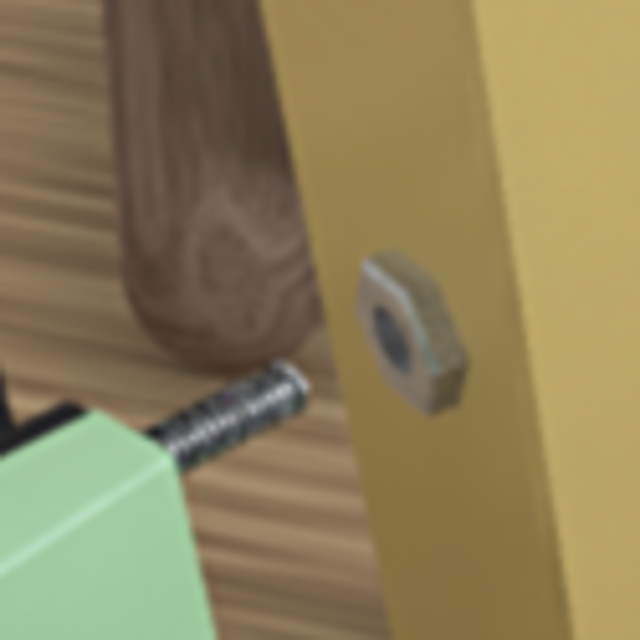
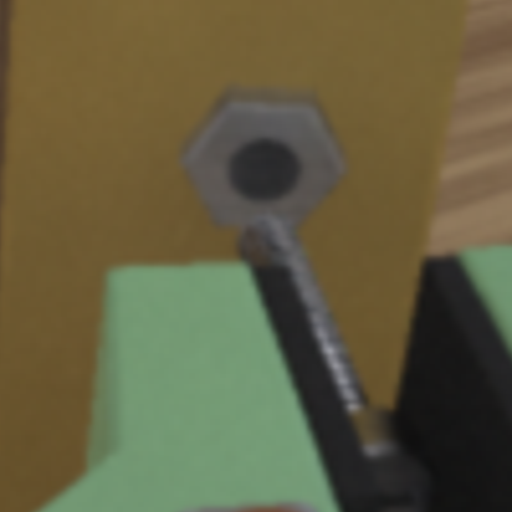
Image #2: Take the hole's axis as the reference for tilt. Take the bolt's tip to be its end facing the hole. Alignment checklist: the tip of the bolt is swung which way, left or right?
left
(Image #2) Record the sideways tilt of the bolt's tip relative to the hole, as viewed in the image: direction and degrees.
Left, 11°
